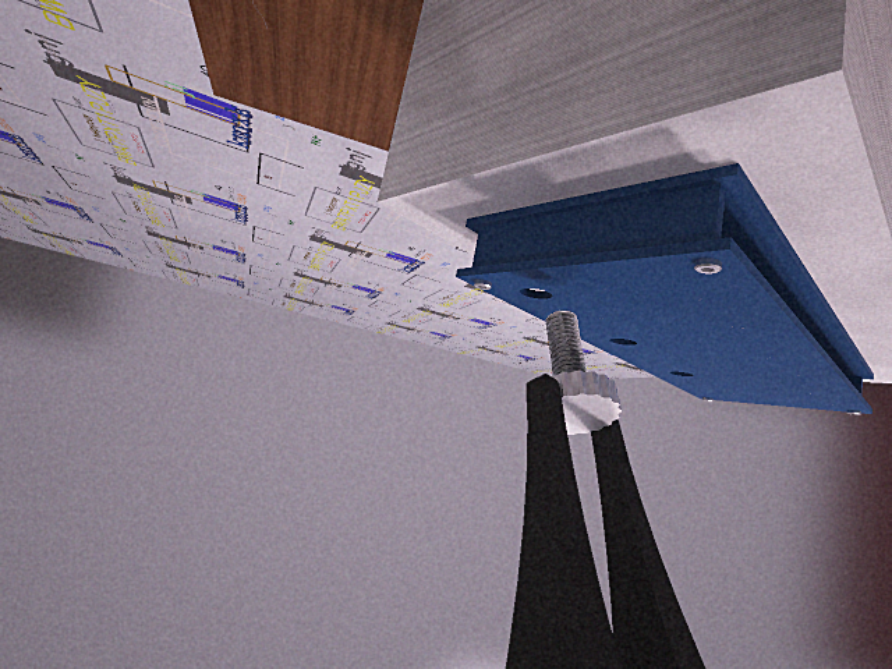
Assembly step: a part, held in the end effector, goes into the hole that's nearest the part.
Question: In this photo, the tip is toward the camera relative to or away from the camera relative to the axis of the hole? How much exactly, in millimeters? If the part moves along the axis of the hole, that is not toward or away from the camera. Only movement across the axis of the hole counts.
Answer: Toward, 11.1 mm
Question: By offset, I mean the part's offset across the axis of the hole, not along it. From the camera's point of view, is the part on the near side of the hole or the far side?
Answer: The near side.
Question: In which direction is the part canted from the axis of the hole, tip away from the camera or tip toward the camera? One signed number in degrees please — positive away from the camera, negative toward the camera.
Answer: 25
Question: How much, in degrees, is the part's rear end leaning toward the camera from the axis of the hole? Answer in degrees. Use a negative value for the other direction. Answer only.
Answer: 25
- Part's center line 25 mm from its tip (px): (575, 407)
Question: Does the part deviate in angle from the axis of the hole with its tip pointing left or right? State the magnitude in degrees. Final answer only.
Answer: Left, 13°
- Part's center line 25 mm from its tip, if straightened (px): (545, 418)
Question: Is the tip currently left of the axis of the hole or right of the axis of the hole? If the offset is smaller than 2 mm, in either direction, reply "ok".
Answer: Right
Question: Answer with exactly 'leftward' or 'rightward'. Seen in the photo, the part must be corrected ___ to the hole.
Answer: leftward
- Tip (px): (561, 319)
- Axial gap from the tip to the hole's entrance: 8.9 mm
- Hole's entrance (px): (535, 293)
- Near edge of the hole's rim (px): (536, 288)
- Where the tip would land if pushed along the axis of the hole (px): (566, 285)
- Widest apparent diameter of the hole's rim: 33 px
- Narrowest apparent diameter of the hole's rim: 9 px
